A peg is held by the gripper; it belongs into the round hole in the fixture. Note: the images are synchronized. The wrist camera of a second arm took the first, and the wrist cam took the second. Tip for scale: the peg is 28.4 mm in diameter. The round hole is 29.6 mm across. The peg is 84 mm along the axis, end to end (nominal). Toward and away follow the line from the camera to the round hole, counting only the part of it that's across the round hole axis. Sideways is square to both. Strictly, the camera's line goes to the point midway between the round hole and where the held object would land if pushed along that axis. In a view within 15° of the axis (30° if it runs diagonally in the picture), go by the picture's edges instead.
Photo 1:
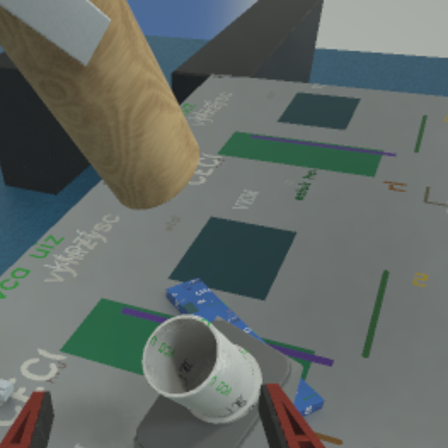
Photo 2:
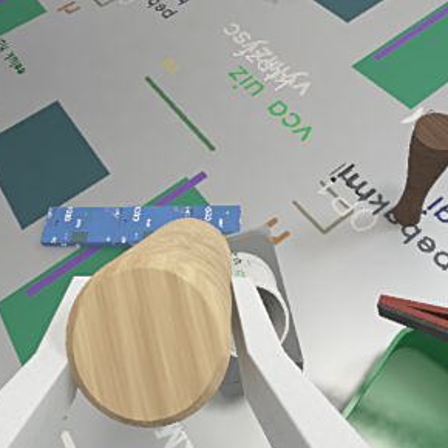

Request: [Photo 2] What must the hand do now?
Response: Swing the peg's rear end 4° right and 6° away from the camera, pivoting on its leading end. Move the peg 18 mm right and 41 mm away from the camera. Then guide it straight in.
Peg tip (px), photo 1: (158, 174)
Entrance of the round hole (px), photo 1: (179, 355)
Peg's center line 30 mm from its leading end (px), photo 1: (108, 94)
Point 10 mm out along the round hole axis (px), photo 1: (168, 347)
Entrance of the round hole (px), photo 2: (250, 321)
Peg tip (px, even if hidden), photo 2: (188, 261)
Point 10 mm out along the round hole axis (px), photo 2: (253, 330)
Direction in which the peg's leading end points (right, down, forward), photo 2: [0.06, 0.11, 0.99]
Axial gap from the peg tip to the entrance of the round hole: 45 mm
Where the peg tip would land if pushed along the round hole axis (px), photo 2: (188, 234)
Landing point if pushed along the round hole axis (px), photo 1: (211, 243)
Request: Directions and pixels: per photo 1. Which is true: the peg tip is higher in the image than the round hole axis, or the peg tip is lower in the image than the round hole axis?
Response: Higher
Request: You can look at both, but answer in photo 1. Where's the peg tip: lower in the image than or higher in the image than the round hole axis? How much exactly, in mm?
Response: Higher, 38 mm
